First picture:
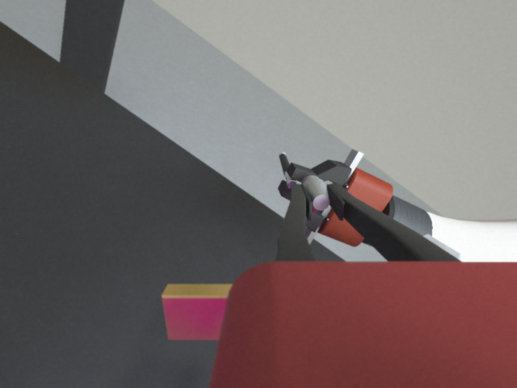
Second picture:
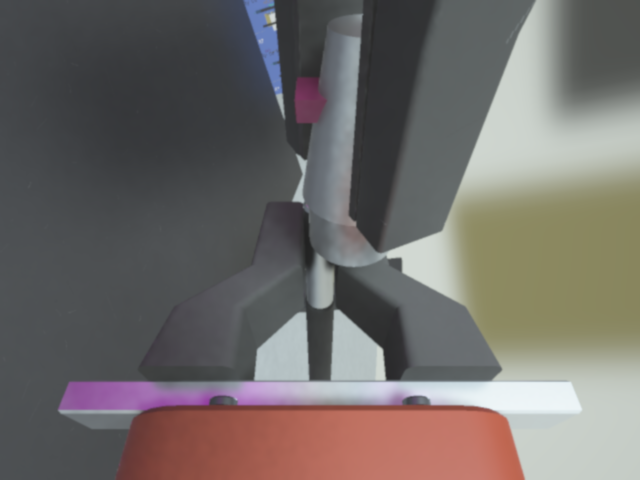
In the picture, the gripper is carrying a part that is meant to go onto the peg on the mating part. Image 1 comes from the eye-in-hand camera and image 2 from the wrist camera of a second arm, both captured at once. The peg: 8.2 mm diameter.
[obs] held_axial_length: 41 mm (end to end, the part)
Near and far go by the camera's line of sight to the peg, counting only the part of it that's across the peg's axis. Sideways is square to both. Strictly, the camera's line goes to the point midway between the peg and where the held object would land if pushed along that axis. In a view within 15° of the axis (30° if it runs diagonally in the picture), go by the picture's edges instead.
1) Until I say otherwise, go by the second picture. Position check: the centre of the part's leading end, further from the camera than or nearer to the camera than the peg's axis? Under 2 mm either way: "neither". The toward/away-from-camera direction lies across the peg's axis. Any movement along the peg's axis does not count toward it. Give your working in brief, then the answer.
The second picture: leading end at (351, 236), peg at (320, 202)
The first picture: leading end at (311, 185), peg at (292, 185)
Let g be the gap along the axis, d the offset away from the second picture's camera, and s the offset to the right in the second picture
s ≈ 7.3 mm
In the second picture it looks -7.2 mm out along the axis: 0.78 g + 0.63 d - 0.03 s = -7.2
In the first picture it looks 5.5 mm out along the axis: 0.3 g - 0.71 d - 0.63 s = 5.5
Solving: g = 1.9 mm, d = -13.4 mm
=> Nearer
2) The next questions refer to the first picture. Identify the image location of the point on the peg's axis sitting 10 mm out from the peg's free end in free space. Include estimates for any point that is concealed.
(293, 188)
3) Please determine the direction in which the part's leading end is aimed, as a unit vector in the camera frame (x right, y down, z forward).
[0.00, -0.31, 0.95]
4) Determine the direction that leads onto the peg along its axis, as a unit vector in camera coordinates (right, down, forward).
[0.00, -0.31, 0.95]
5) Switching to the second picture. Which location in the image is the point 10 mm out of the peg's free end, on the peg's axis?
(320, 167)
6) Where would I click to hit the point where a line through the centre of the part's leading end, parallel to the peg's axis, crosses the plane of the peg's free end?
(350, 242)
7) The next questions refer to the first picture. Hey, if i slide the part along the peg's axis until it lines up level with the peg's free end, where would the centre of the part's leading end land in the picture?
(310, 185)
